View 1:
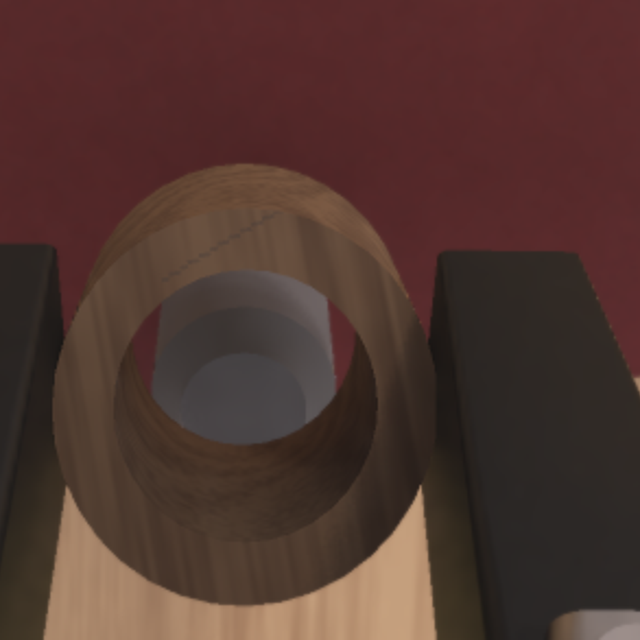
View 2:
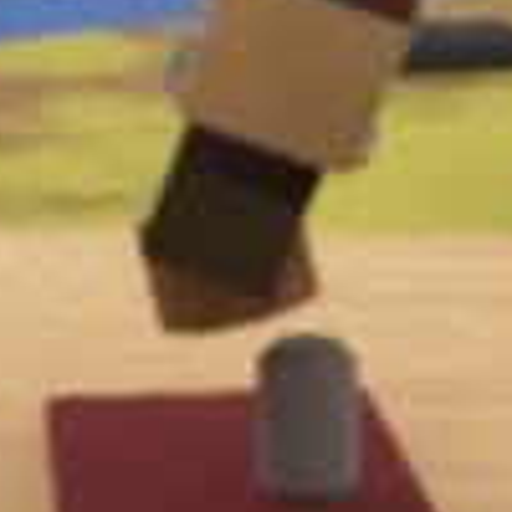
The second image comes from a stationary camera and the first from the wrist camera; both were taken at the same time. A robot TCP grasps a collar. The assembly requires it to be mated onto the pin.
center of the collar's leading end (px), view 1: (244, 329)
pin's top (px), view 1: (243, 410)
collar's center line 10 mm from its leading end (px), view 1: (245, 386)
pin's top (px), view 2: (307, 341)
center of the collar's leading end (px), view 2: (241, 310)
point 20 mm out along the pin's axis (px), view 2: (308, 175)
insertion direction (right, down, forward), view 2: [-0.01, 0.98, 0.20]
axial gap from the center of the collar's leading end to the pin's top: 4 mm
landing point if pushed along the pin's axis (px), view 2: (241, 340)
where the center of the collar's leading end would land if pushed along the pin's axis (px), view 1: (244, 296)

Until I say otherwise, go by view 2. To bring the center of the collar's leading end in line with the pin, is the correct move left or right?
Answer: right

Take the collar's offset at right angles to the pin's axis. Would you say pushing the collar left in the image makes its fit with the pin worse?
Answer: Yes

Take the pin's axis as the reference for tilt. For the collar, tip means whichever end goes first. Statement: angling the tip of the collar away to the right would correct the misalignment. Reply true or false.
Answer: false

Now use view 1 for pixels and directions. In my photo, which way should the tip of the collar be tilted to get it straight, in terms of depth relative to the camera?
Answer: Toward the camera
